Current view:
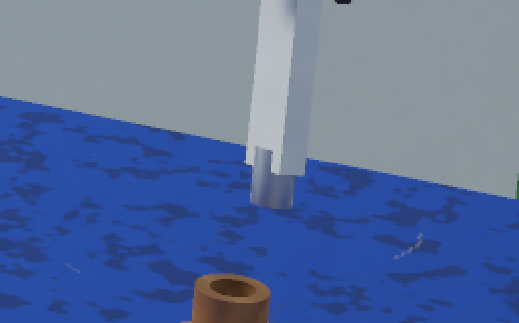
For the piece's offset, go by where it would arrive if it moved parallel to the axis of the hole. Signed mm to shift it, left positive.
4 mm
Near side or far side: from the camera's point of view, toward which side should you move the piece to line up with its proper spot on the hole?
Near side
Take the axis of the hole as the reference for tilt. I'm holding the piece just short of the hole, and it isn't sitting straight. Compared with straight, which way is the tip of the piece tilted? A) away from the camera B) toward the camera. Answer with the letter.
B
